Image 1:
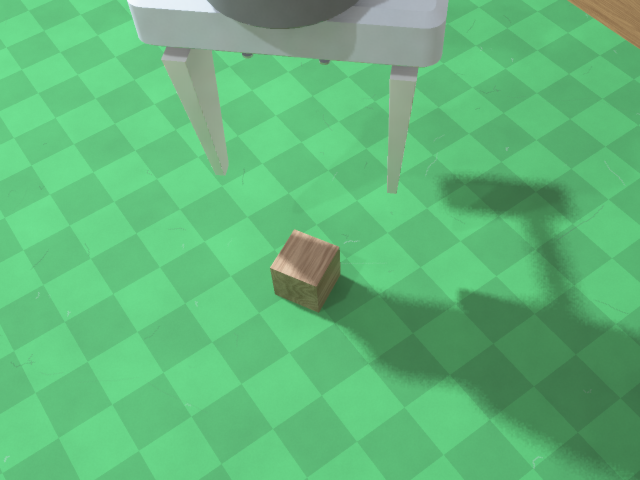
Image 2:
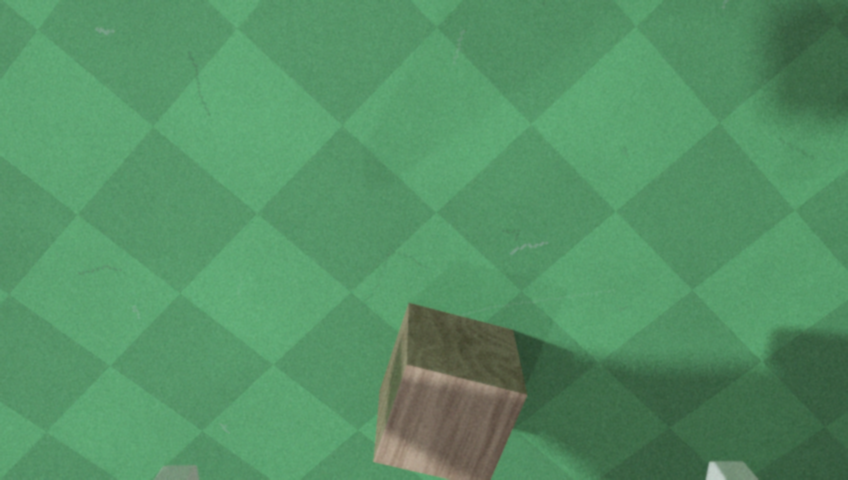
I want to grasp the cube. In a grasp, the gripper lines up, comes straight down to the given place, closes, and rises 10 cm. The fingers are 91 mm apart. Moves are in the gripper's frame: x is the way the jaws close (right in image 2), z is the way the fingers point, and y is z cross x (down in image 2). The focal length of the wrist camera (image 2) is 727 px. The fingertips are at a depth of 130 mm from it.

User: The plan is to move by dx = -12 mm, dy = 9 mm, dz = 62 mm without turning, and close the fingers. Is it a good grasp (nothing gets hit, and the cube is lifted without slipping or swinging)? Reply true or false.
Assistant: true

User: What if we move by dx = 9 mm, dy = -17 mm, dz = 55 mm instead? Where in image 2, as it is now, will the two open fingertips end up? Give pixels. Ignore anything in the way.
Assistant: (289, 262) and (670, 259)

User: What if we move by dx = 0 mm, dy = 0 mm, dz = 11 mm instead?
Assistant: (216, 440) and (685, 437)
